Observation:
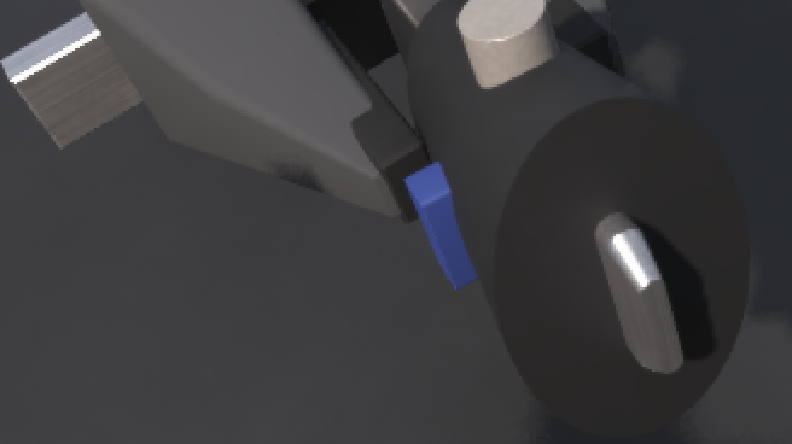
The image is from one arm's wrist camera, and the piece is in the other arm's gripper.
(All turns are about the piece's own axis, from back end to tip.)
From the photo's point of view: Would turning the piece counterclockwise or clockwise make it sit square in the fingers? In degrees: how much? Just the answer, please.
Counterclockwise, 3 degrees
